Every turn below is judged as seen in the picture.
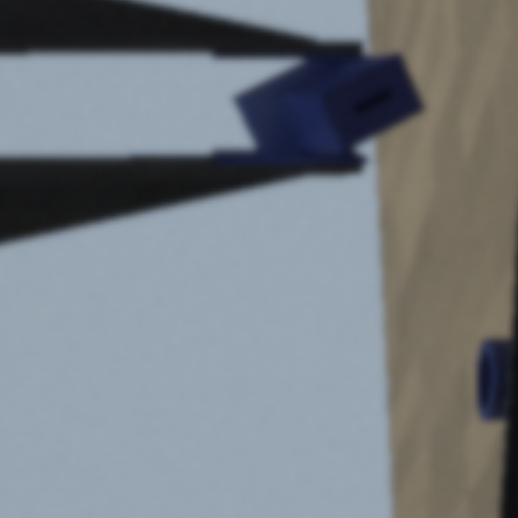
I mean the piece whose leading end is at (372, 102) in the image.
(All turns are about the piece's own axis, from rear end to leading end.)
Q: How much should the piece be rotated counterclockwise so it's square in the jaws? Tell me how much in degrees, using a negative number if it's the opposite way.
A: -25.0
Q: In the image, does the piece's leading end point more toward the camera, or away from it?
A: Toward
